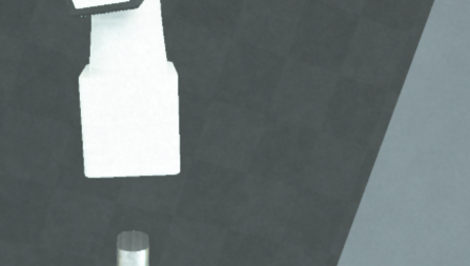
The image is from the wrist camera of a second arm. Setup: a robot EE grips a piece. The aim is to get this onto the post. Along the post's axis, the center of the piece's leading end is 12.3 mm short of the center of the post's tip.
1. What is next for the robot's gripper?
Swing the piece's rear end 3° right, pivoting on its leading end. Shift the piece 6 mm to the near side. Then push it straight on.

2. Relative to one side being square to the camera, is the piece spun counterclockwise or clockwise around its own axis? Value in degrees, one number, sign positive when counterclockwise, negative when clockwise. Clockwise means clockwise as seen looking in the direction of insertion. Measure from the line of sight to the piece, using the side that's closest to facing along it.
-1
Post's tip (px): (133, 240)
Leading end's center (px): (133, 161)
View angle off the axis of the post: 69°
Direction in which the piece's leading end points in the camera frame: [0.03, 0.96, 0.27]
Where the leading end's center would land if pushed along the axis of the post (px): (131, 228)
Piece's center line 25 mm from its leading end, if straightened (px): (135, 13)
